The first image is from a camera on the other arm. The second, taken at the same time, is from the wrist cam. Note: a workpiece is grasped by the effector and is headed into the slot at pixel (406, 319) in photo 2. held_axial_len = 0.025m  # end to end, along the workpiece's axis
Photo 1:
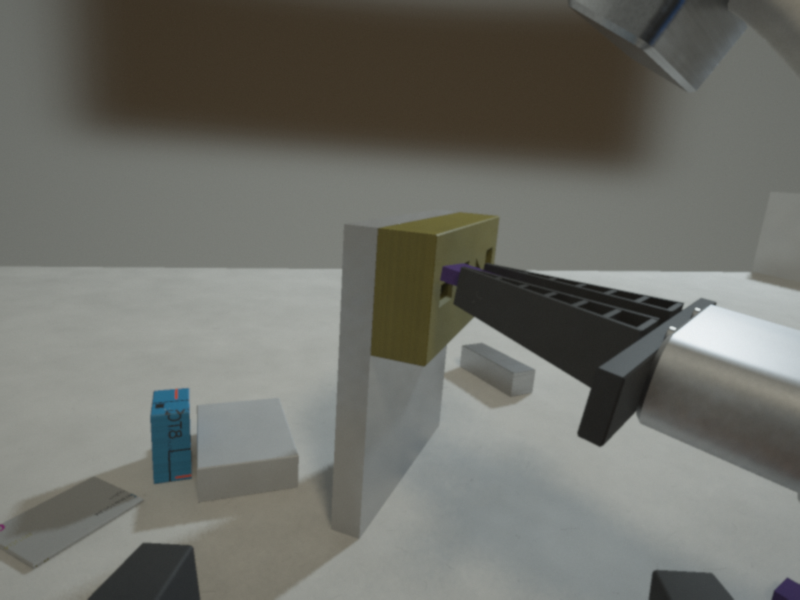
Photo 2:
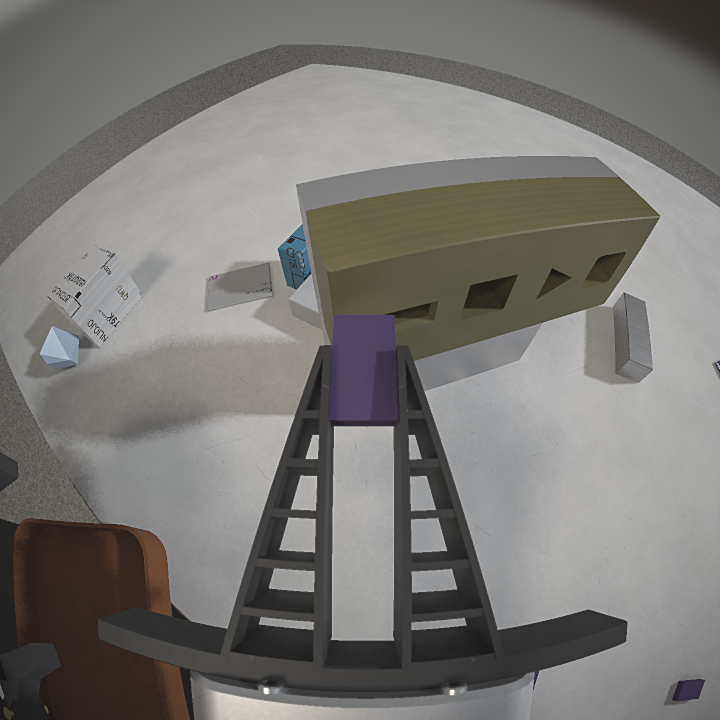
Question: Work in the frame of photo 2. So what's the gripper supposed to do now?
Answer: Tilt the workpiece's tail end 19° right, pivoting on its leading end. Move the workpiece 10 mm right and 15 mm to the far side. Then push it straight in.
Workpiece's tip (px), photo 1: [451, 271]
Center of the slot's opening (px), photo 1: [446, 291]
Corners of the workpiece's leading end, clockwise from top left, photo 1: [442, 266], [463, 263], [460, 276], [439, 280]
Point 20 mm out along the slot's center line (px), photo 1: [494, 299]
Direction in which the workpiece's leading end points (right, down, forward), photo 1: [-0.76, -0.31, 0.57]
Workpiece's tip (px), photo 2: [364, 320]
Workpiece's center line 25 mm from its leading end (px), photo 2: [363, 423]
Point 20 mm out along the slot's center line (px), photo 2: [435, 379]
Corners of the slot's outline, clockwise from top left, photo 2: [381, 318], [433, 305], [430, 319], [380, 332]
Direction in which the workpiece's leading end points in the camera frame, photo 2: [0.01, -0.91, 0.41]
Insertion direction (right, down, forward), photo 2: [-0.30, -0.82, 0.49]
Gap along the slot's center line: 5 mm
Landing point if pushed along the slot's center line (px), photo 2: [357, 305]
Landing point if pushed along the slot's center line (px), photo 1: [438, 269]
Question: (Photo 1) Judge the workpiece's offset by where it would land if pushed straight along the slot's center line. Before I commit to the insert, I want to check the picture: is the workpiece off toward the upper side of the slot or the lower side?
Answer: It's off toward the upper side in the picture.
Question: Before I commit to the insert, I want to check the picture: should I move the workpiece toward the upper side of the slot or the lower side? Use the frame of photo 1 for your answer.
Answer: Move it toward the lower side in the picture.
